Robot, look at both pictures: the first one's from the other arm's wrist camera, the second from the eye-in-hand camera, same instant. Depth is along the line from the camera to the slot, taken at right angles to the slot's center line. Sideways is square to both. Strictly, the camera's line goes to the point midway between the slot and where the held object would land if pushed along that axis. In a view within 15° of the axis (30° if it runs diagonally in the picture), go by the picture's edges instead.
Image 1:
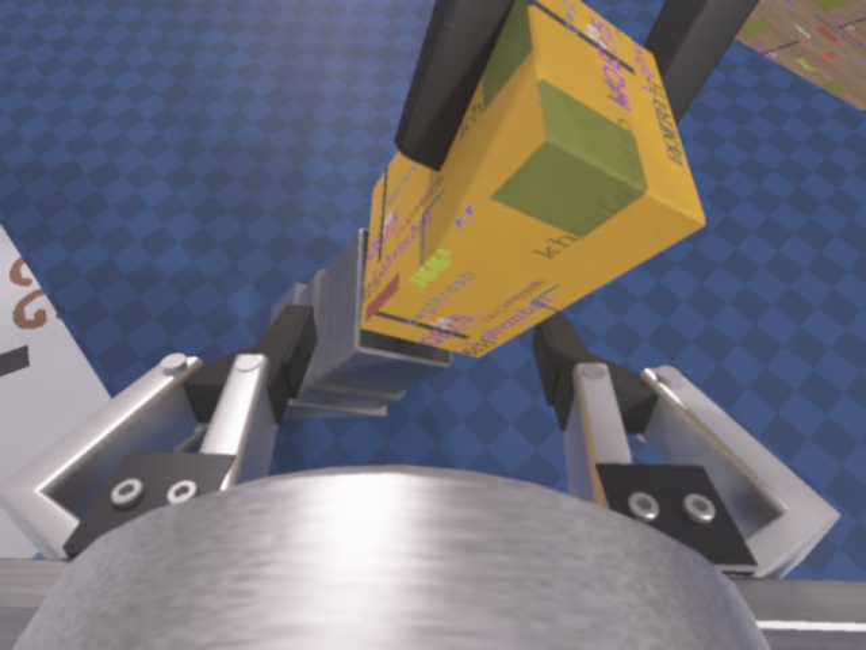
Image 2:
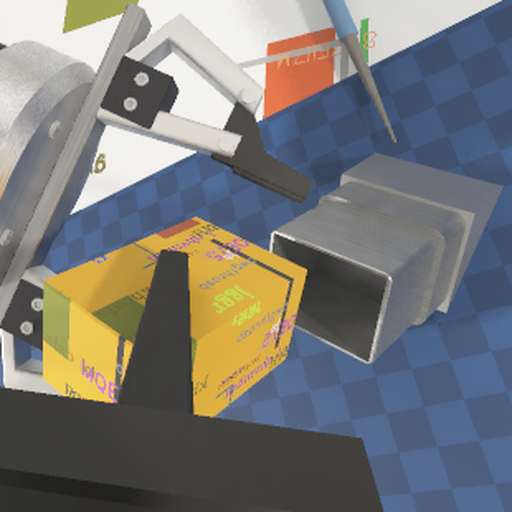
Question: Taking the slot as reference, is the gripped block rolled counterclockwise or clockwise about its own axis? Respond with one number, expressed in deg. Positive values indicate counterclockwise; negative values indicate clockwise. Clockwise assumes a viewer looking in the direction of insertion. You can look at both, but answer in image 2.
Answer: -3
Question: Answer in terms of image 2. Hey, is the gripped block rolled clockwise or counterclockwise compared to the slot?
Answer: clockwise
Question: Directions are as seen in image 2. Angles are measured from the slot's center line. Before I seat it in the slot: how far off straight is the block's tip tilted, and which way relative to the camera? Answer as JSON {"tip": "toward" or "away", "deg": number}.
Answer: {"tip": "away", "deg": 3}
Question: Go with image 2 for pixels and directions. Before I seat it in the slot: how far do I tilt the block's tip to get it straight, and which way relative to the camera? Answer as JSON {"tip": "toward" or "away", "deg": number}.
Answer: {"tip": "toward", "deg": 3}
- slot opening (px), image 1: (407, 296)
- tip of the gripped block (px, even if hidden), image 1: (424, 272)
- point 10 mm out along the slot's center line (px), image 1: (425, 282)
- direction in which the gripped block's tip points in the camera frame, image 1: [-0.50, 0.39, 0.78]
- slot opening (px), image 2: (319, 295)
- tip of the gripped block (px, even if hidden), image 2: (240, 285)
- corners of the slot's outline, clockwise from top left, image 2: (274, 232), (387, 278), (368, 362), (265, 309)
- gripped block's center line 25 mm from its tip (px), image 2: (180, 320)
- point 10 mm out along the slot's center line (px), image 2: (301, 309)
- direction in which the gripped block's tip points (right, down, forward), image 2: [0.70, -0.27, 0.67]
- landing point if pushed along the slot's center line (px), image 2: (297, 250)
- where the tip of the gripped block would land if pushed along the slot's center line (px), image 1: (369, 318)
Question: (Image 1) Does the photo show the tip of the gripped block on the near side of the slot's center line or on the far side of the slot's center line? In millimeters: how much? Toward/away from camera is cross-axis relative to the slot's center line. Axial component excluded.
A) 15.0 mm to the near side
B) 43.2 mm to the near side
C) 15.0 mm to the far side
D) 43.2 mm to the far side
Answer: A
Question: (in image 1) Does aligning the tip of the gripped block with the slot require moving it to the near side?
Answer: no
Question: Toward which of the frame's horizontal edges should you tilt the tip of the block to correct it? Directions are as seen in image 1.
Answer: Toward the top edge
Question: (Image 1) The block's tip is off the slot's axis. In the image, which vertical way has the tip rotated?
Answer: Down
